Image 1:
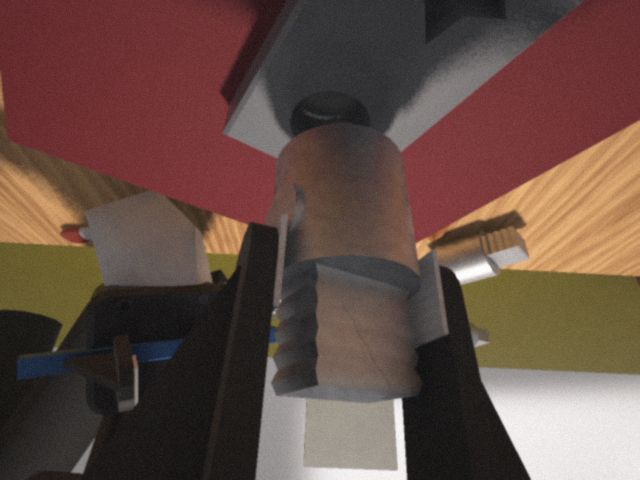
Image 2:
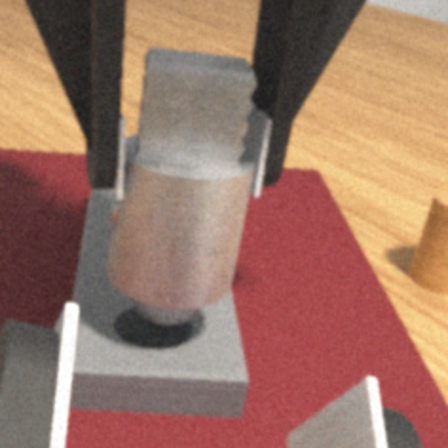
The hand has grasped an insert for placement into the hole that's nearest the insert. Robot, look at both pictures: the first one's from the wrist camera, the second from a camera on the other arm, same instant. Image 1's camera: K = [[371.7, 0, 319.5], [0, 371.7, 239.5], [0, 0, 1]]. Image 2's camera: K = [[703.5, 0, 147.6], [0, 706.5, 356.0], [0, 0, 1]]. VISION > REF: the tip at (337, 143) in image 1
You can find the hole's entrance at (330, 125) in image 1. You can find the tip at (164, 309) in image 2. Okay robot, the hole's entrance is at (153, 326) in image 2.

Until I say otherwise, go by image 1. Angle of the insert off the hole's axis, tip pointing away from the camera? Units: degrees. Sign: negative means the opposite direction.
-0.9
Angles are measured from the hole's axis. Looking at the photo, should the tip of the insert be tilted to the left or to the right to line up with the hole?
To the right.
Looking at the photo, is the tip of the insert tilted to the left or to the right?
To the left.
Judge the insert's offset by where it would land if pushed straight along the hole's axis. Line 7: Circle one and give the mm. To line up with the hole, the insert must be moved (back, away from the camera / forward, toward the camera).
Forward, toward the camera, 1 mm
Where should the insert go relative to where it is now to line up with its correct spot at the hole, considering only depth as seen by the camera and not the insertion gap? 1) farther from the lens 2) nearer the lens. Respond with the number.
2
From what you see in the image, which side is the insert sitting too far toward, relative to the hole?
The right
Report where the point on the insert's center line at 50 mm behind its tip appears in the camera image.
(346, 360)
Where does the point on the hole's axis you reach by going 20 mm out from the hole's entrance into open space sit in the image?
(328, 190)
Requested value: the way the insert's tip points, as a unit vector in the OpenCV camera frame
[0.00, -0.87, 0.50]
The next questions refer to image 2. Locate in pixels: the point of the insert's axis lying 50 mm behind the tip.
(195, 89)
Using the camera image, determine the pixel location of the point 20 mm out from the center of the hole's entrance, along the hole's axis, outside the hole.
(160, 250)
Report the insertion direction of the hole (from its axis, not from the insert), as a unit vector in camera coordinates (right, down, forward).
[-0.07, 0.82, 0.57]
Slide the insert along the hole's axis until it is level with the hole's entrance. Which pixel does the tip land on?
(163, 326)
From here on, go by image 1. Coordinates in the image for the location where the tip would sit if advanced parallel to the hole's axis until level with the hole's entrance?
(338, 129)
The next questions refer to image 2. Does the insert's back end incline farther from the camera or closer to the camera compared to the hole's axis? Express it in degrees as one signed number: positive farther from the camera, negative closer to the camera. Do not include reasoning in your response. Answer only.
0.6
